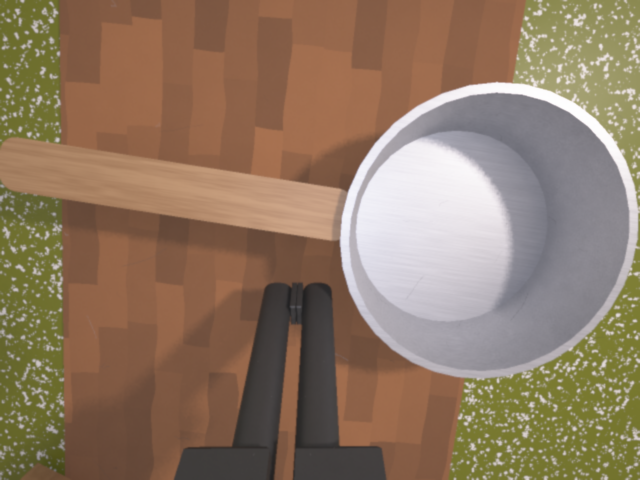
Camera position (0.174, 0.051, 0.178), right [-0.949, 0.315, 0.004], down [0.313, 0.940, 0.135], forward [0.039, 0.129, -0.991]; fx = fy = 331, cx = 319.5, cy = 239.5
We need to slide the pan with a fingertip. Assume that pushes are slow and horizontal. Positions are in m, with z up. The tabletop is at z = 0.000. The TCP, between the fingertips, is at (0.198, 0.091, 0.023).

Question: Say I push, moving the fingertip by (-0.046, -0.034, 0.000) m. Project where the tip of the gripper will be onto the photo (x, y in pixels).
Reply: (367, 192)

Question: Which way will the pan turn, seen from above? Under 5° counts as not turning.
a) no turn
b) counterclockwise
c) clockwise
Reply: c

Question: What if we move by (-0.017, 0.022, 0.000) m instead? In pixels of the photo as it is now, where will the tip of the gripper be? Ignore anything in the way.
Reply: (346, 321)

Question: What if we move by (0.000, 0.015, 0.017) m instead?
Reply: (306, 333)

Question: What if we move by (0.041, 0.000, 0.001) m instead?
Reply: (217, 317)

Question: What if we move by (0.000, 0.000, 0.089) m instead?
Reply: (272, 409)

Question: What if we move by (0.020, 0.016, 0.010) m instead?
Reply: (266, 343)
